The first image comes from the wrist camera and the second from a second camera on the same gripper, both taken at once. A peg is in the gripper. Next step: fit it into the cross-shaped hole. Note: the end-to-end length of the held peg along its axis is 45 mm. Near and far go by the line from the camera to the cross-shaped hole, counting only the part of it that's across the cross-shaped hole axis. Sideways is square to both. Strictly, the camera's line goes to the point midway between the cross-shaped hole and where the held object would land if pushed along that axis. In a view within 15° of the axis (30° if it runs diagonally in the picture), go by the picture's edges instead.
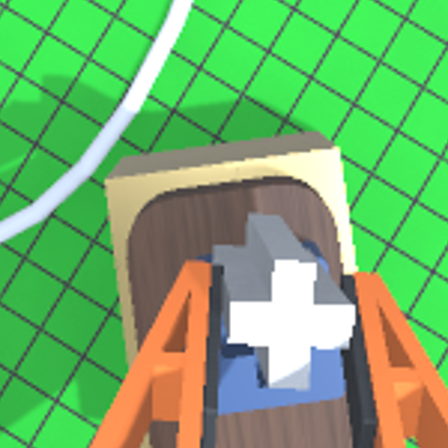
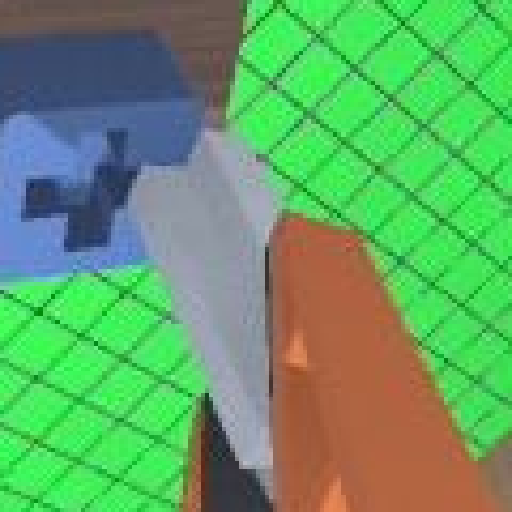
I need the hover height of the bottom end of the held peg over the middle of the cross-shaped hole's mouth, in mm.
1 mm

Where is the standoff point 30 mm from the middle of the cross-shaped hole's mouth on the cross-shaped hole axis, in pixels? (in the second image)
[167, 346]

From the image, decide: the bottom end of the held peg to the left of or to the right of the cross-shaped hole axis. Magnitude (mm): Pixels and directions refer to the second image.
right, 13 mm

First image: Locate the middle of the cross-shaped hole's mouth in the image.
[268, 336]

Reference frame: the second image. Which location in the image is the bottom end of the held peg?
[197, 186]

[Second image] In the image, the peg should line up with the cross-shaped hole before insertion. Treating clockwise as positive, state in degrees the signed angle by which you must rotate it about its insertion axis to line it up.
-11°

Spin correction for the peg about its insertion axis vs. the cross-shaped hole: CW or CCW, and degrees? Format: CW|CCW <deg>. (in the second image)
CCW 11

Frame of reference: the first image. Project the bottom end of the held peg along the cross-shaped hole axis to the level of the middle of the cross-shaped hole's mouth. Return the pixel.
[260, 262]

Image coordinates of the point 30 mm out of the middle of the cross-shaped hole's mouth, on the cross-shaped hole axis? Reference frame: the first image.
[277, 386]

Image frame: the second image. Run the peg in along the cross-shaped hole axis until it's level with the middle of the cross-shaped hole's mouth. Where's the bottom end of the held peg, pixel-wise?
[195, 183]

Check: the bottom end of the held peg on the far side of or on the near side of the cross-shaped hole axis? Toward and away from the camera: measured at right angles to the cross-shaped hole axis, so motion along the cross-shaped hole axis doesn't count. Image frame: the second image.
far side

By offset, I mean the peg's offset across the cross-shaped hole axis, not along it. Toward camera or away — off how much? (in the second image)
8 mm away from the camera.

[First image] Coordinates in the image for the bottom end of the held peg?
[260, 263]

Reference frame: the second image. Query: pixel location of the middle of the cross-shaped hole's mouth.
[94, 191]

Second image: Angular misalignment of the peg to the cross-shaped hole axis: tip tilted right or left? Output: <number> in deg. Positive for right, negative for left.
2

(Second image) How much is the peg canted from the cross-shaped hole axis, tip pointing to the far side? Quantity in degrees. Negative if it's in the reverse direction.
-3

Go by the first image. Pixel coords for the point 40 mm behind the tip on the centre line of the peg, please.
[287, 316]
